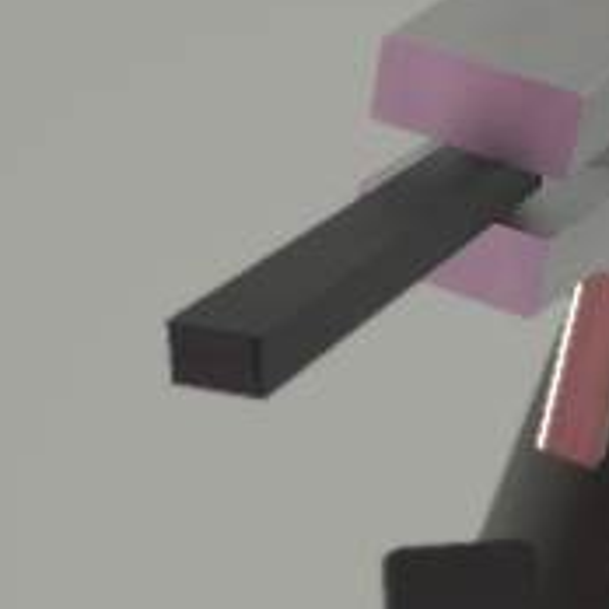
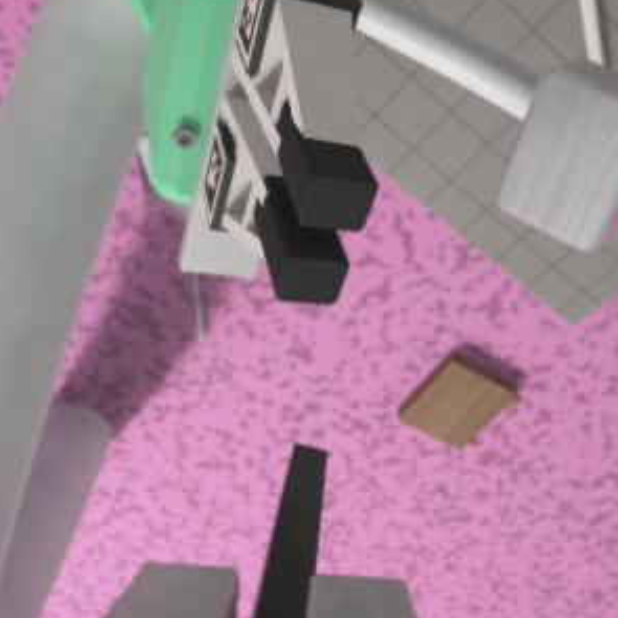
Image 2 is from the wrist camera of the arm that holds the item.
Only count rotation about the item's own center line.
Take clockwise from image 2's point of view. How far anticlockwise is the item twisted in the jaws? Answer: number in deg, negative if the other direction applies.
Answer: -11
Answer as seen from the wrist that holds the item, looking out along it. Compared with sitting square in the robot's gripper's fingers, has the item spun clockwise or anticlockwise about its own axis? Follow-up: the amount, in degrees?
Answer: clockwise, 11 degrees
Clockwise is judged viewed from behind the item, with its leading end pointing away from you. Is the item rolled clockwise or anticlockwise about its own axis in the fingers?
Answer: clockwise
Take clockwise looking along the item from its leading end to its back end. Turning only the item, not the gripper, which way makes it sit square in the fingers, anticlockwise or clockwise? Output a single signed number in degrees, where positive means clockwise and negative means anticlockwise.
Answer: 11
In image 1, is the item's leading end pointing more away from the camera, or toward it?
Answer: toward
